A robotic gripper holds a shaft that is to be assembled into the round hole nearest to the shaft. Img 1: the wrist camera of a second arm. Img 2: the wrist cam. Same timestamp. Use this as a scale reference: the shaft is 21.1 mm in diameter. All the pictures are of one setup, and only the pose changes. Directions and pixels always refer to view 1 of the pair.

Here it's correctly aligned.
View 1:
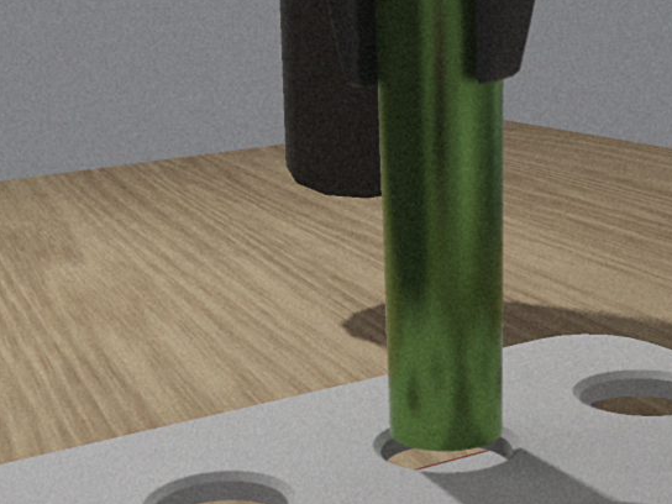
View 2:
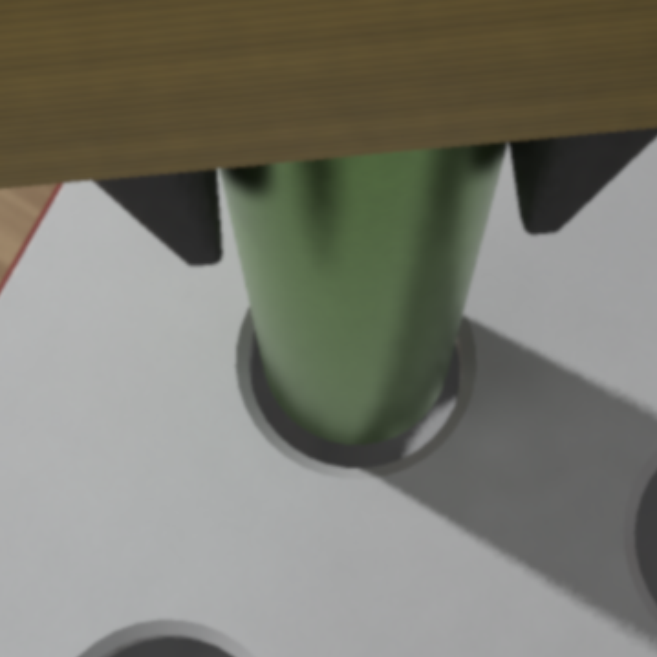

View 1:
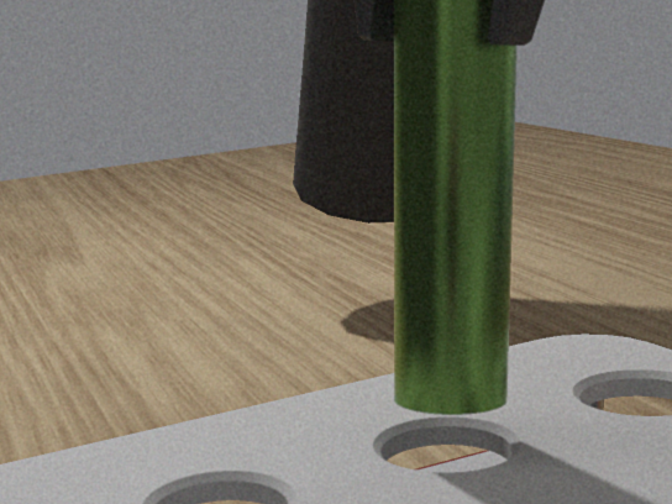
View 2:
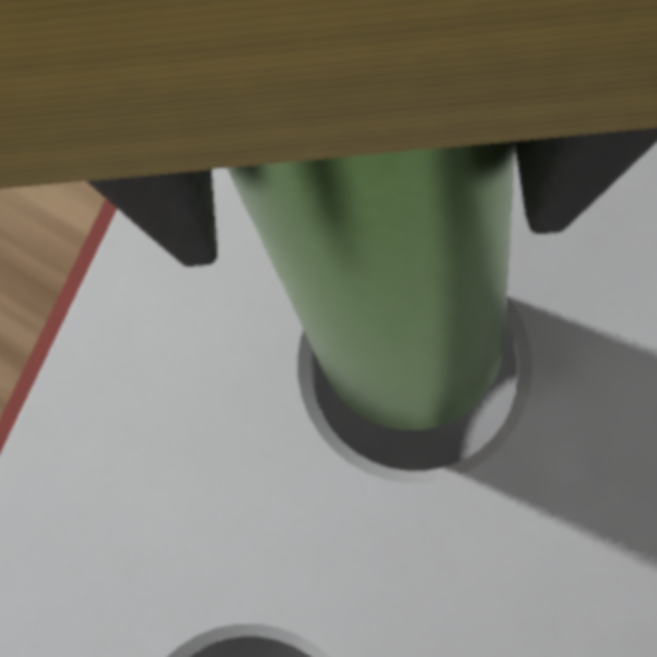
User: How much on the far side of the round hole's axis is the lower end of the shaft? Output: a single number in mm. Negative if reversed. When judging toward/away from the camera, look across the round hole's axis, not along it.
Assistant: 1.7
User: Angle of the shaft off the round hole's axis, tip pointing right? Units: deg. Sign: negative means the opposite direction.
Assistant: -2

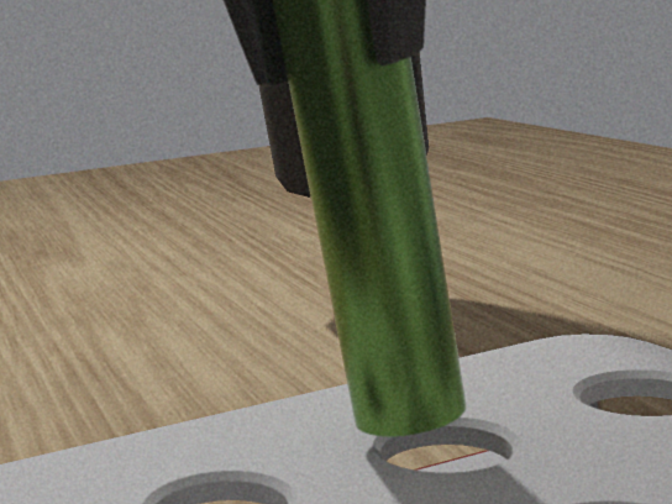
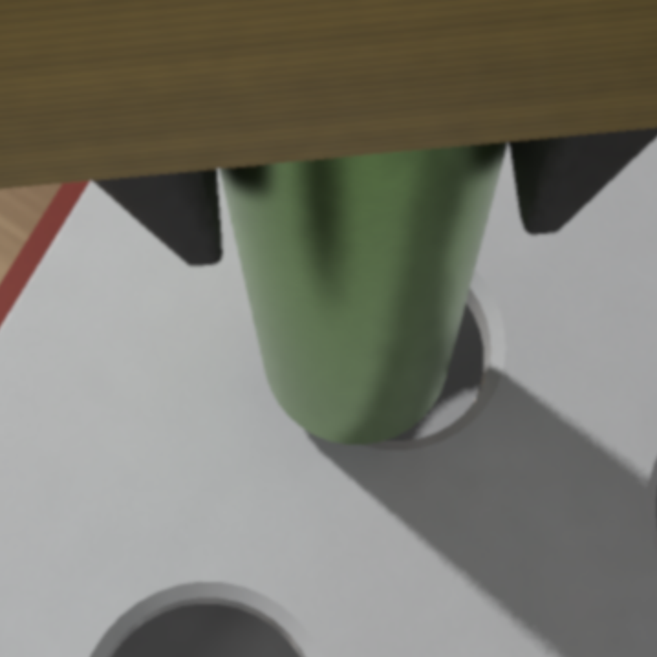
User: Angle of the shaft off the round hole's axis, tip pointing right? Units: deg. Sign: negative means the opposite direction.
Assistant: 8
